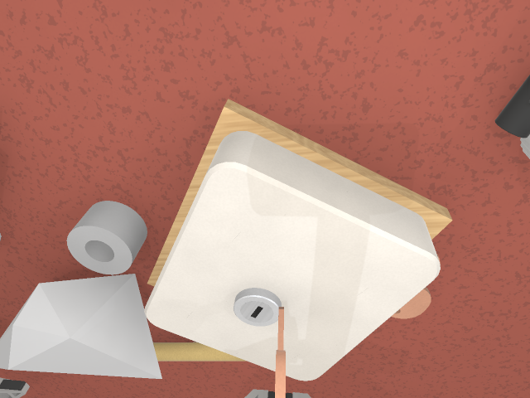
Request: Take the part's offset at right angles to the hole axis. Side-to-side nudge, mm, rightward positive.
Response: -9.2 mm
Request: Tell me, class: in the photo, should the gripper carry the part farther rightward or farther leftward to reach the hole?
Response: It should carry it farther leftward.
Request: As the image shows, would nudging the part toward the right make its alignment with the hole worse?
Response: Yes
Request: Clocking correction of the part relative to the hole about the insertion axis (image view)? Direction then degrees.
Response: CW 26 deg
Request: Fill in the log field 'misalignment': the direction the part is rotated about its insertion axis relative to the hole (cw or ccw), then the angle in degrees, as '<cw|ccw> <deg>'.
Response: ccw 26
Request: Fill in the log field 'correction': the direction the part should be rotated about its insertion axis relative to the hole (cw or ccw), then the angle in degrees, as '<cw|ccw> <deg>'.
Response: cw 26
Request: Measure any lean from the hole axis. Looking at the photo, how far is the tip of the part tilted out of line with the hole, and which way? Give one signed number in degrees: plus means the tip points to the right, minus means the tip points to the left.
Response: -4°
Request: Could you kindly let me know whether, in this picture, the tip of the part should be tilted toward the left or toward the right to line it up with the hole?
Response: The tip should be tilted toward the right.
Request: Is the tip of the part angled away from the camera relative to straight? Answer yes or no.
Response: no
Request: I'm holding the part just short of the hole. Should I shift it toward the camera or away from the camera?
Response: I should shift it away from the camera.
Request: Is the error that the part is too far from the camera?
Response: No
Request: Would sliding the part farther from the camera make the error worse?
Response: No
